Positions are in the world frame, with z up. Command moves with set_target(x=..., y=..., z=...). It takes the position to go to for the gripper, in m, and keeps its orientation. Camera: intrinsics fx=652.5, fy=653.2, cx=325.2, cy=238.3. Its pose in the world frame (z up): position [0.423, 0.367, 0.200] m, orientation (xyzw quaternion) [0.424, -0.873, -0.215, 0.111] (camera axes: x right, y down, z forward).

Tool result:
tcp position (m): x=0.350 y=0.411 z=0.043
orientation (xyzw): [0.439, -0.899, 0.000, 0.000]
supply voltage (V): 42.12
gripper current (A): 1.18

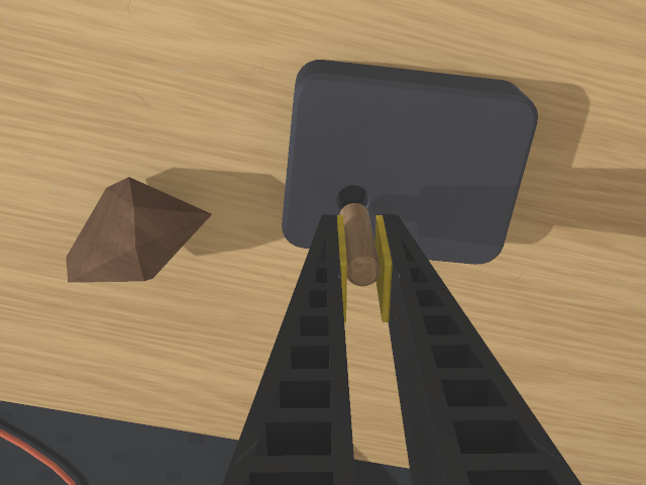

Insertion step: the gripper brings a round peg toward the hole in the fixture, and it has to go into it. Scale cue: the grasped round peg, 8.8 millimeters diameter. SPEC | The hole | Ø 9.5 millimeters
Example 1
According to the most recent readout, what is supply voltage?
42.12 V
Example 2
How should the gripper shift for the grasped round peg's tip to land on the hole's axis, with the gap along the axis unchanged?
set_target(x=0.351, y=0.410, z=0.043)
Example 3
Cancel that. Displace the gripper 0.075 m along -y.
set_target(x=0.350, y=0.336, z=0.043)
